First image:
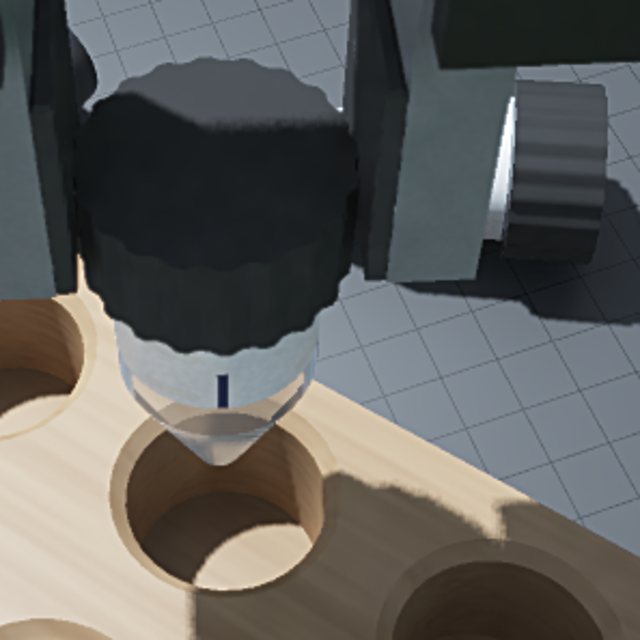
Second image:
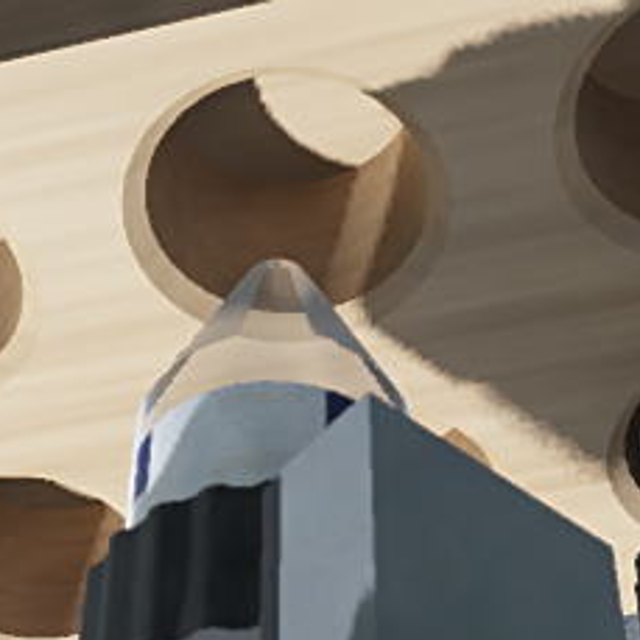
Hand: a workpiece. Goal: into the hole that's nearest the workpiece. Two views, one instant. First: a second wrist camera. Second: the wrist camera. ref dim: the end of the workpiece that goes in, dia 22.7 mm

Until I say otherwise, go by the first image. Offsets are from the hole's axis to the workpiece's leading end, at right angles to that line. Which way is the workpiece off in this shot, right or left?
It's off to the left.
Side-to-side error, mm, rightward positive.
-1 mm
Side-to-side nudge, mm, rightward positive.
1 mm
